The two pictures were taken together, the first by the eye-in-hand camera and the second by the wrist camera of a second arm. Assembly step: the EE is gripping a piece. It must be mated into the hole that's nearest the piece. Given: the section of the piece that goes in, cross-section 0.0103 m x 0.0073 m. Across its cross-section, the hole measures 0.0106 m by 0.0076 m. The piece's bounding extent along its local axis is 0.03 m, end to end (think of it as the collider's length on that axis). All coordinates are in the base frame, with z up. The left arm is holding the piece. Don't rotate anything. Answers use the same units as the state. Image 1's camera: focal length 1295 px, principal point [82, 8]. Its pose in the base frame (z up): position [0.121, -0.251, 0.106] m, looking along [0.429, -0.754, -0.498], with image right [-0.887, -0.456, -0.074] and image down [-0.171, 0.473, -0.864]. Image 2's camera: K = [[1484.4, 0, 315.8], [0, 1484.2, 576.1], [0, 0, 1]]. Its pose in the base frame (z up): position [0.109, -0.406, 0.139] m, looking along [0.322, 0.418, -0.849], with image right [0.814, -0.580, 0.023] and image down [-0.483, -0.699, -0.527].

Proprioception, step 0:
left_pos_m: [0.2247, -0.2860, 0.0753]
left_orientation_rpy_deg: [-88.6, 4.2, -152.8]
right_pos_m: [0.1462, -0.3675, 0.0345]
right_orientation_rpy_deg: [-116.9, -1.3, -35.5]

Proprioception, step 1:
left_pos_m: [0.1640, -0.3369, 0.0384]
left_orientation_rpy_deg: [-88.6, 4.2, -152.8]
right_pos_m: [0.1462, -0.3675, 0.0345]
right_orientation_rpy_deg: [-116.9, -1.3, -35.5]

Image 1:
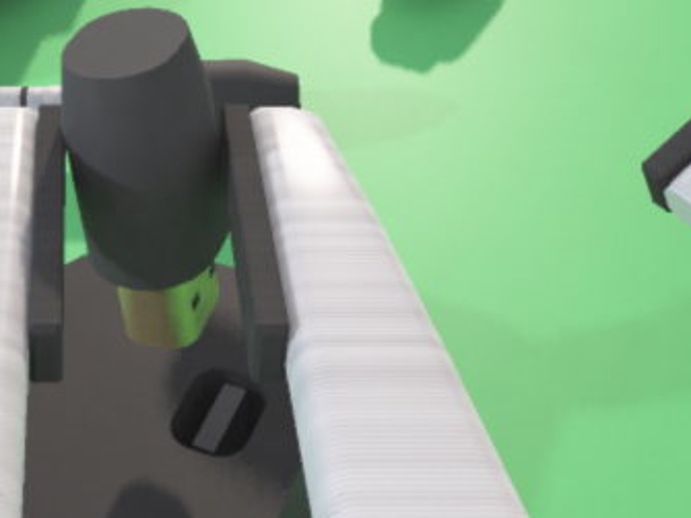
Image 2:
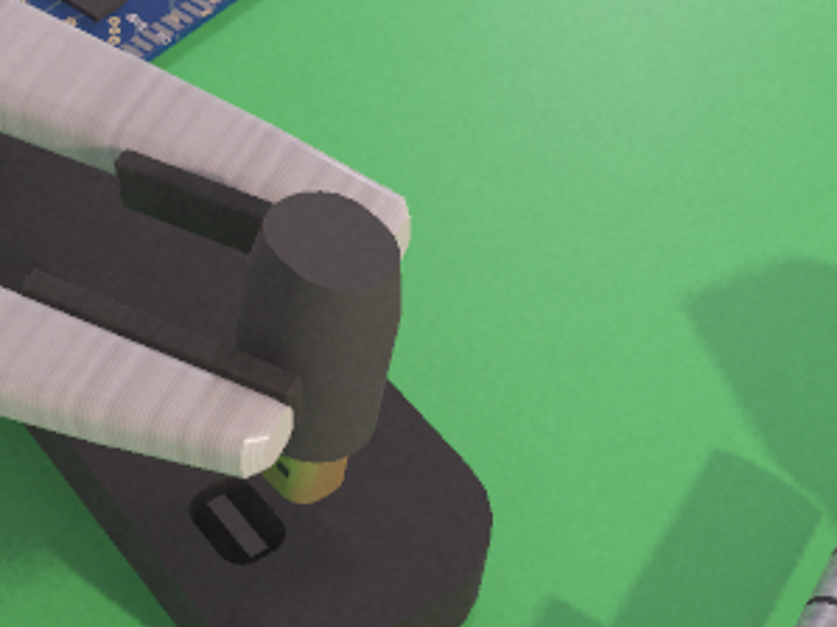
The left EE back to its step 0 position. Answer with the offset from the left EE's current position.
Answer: [0.0607, 0.0509, 0.0369]
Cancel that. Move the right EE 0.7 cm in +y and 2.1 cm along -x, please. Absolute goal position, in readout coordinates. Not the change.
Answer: [0.1252, -0.3605, 0.0345]
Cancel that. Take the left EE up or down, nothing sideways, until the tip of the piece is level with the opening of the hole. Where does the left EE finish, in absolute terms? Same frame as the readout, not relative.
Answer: [0.1640, -0.3369, 0.0299]
